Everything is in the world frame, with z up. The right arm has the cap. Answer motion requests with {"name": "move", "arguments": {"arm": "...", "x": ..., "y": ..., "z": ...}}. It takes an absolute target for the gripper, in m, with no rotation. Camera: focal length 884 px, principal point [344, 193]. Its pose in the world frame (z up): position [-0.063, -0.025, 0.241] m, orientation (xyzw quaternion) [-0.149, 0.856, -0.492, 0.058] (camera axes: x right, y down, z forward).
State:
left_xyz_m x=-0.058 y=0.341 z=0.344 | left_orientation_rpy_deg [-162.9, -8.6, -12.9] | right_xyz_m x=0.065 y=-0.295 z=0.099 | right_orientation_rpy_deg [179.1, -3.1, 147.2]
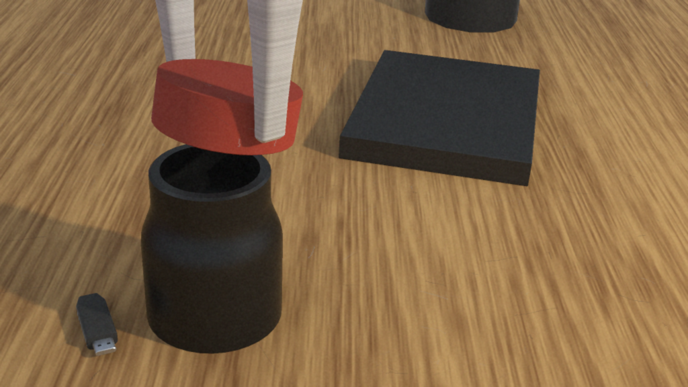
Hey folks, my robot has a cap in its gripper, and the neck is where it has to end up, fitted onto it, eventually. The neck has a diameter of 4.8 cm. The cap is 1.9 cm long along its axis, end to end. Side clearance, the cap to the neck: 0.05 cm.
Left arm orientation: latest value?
[-162.9, -8.6, -12.9]
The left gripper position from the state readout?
x=-0.058 y=0.341 z=0.344
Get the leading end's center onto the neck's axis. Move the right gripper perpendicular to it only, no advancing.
{"name": "move", "arguments": {"arm": "right", "x": 0.074, "y": -0.301, "z": 0.099}}
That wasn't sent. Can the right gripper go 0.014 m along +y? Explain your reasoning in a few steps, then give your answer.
Now at x=0.065 y=-0.295 z=0.099
Move by x=0.000 y=0.014 z=0.000
x: 0.065 + 0.000 = 0.065
y: -0.295 + 0.014 = -0.281
z: 0.099 + 0.000 = 0.099
=> {"name": "move", "arguments": {"arm": "right", "x": 0.065, "y": -0.281, "z": 0.099}}
